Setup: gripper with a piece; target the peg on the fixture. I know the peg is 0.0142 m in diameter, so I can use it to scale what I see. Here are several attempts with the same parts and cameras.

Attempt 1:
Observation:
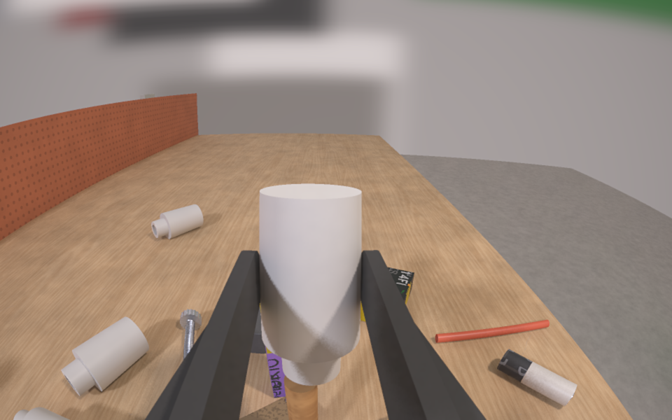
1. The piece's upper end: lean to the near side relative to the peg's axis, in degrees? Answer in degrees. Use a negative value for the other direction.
-10

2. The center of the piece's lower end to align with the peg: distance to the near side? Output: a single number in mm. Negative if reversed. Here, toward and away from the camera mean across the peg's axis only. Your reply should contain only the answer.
-2.0

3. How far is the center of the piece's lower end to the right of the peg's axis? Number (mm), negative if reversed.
4.7

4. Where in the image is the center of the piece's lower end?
[311, 367]

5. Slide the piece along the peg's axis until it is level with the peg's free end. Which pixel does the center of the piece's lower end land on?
[311, 383]

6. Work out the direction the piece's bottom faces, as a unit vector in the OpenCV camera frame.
[-0.02, 0.98, 0.21]

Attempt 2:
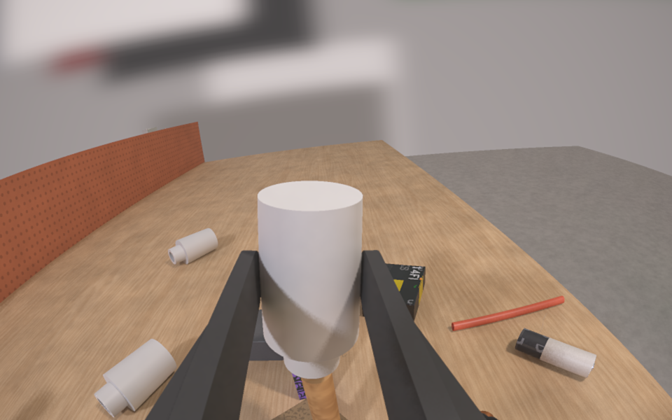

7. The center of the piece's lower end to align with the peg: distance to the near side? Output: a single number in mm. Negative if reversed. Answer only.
-5.0

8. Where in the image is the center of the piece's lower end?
[311, 358]

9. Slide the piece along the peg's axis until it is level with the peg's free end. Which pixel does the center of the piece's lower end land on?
[316, 380]

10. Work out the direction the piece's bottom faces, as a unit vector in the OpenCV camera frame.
[-0.03, 0.94, 0.33]

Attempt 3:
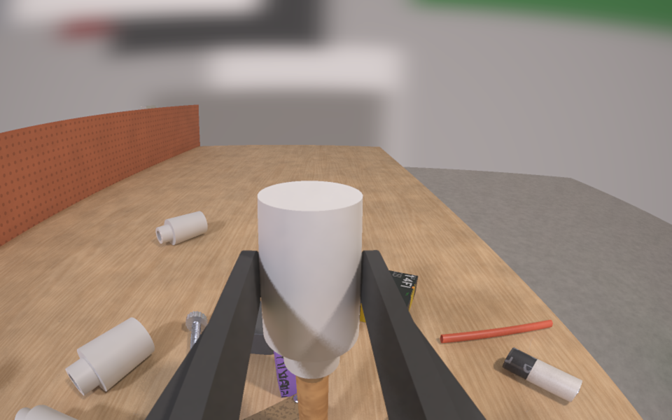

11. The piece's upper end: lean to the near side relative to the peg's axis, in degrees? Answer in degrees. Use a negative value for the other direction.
0

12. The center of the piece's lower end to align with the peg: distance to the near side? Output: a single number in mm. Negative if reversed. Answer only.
0.0

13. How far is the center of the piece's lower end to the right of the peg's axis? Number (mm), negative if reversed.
0.0

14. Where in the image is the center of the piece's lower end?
[311, 358]

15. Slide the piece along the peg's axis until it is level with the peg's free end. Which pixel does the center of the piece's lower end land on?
[312, 370]

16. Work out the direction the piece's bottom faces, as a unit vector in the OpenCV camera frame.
[-0.03, 0.94, 0.33]

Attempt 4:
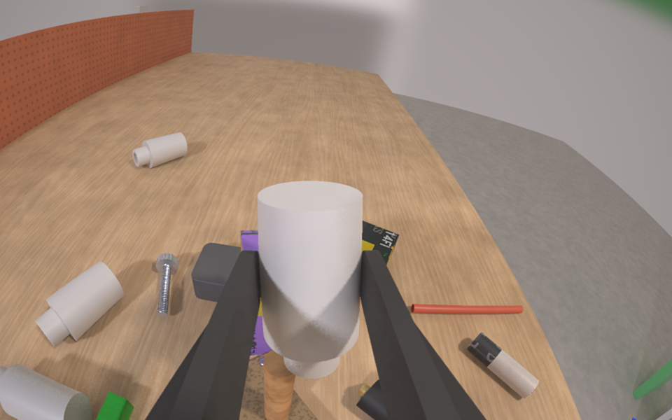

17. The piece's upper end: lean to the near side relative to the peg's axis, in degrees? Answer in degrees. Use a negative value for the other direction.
-15

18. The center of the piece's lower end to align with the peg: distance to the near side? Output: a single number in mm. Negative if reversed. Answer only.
1.9

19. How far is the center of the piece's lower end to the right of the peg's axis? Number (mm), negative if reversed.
12.4

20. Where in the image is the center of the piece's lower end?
[311, 358]

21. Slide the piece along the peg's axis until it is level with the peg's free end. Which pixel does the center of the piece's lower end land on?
[310, 363]

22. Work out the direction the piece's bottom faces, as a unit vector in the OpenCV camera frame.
[-0.03, 0.94, 0.33]

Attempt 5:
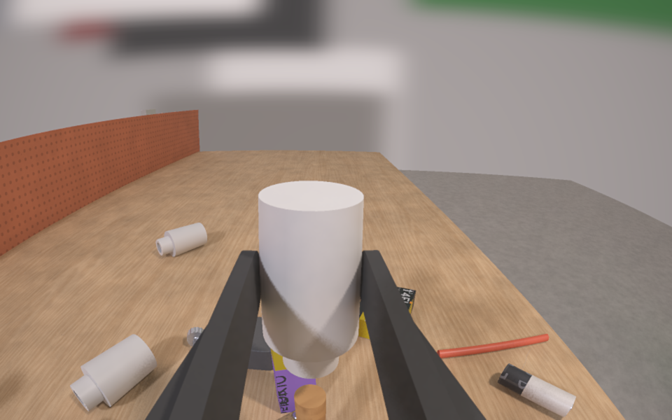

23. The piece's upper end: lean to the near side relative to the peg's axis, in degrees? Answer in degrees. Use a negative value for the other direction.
0

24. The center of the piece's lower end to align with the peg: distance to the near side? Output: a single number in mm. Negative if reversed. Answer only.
3.2

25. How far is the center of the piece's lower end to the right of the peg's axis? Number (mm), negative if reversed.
0.9

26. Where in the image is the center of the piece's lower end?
[310, 358]

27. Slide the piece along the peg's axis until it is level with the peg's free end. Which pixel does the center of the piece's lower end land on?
[311, 390]

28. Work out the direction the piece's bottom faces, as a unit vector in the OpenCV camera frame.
[-0.04, 0.94, 0.33]
